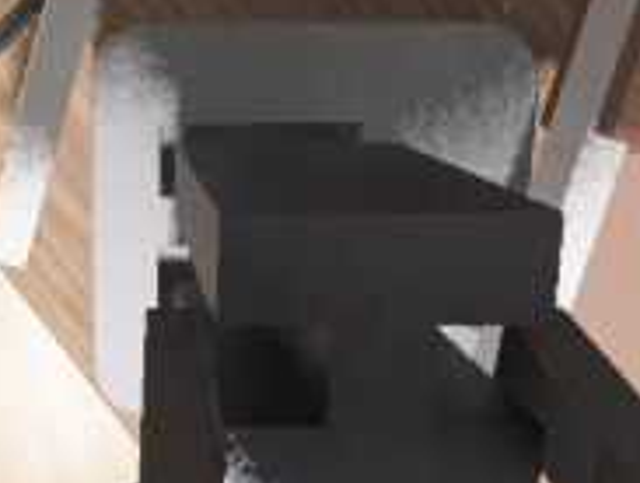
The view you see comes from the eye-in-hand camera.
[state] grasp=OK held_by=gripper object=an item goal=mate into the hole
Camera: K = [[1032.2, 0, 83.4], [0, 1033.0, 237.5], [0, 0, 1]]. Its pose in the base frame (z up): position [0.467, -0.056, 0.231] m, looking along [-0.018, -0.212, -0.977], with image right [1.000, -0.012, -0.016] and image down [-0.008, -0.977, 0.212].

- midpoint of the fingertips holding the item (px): [349, 345]
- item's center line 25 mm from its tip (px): [311, 285]
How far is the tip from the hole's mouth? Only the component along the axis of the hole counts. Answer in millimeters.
Hard to tell from nearly end-on: about 19 to 41 mm. A look from the side would settle it.
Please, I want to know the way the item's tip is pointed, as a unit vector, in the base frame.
[0.00, 0.00, -1.00]
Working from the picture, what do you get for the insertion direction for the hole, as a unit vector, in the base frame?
[0.00, 0.00, -1.00]
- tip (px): [282, 249]
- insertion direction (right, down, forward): [0.02, -0.21, 0.98]
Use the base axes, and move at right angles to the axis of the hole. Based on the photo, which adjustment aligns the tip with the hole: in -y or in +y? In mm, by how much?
-y, 1 mm
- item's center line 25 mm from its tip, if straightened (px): [311, 286]
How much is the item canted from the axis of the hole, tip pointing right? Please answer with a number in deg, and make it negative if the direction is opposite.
0
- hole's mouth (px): [257, 222]
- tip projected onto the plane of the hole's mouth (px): [259, 219]
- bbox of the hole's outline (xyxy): [157, 122, 360, 317]
